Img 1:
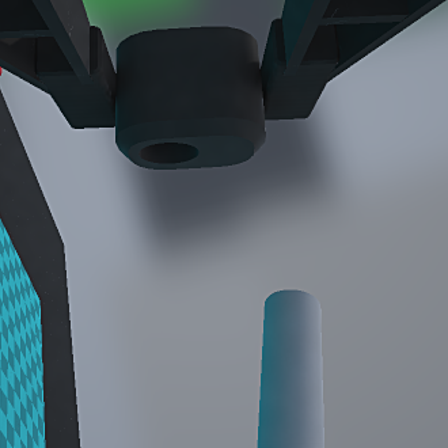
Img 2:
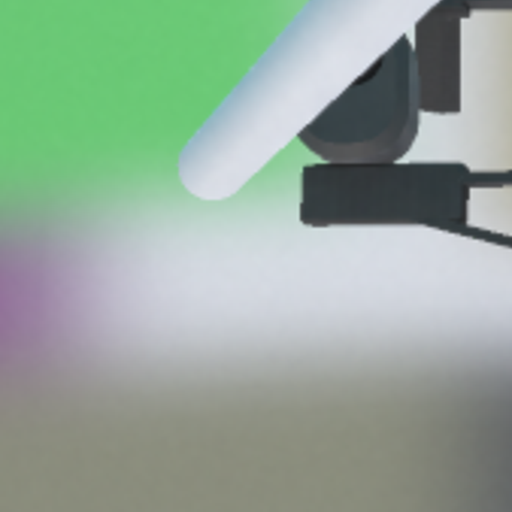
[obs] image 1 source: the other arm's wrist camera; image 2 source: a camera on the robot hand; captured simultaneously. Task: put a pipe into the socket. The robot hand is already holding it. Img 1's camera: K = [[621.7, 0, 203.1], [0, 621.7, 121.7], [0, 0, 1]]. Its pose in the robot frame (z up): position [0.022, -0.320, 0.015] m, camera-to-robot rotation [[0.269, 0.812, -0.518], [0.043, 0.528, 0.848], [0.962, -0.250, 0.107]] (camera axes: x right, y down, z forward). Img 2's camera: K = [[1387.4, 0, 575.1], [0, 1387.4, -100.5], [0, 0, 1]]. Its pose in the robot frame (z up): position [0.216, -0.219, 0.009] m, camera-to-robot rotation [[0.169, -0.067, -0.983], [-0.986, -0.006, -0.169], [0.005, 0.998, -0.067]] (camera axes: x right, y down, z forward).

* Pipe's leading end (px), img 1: (292, 306)
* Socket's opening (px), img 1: (169, 153)
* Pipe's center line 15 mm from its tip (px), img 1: (291, 381)
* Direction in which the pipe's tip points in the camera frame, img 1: [0.12, -0.64, 0.76]
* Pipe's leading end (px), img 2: (212, 166)
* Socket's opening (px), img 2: (352, 55)
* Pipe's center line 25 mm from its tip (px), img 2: (257, 119)
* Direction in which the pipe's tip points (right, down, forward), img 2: [-0.45, 0.41, 0.79]
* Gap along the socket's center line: 26 mm
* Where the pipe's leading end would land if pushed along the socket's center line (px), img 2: (248, 182)
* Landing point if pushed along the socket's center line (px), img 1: (279, 177)
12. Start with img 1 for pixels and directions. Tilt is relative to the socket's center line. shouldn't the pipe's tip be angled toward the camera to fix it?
yes
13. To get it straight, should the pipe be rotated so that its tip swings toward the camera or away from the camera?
Toward the camera
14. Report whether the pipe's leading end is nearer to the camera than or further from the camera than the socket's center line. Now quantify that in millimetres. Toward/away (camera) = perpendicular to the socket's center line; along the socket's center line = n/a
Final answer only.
18 mm further
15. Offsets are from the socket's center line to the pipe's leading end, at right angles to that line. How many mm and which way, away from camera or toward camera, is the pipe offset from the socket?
18 mm away from the camera.
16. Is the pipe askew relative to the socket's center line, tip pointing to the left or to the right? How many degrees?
8° right
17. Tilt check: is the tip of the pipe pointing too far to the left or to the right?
right
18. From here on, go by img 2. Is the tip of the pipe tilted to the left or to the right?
The tip is tilted to the left.
